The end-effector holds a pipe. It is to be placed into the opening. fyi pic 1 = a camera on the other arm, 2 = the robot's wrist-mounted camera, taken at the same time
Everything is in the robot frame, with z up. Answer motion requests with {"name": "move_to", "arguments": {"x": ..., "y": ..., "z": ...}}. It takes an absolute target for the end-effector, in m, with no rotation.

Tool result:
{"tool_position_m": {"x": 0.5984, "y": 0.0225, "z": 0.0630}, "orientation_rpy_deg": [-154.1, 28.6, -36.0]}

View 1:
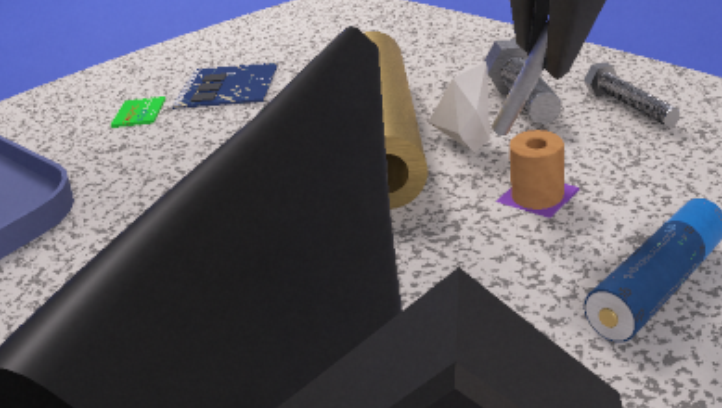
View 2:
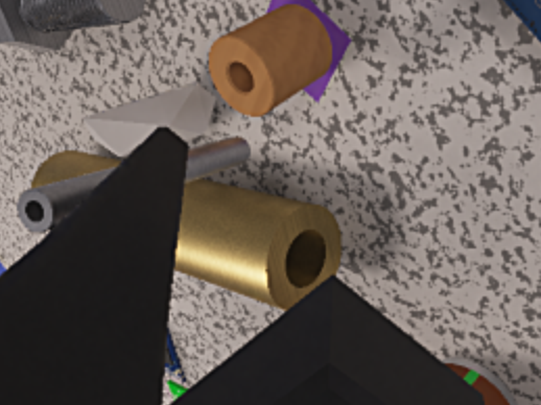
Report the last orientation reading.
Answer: [-154.1, 28.6, -36.0]
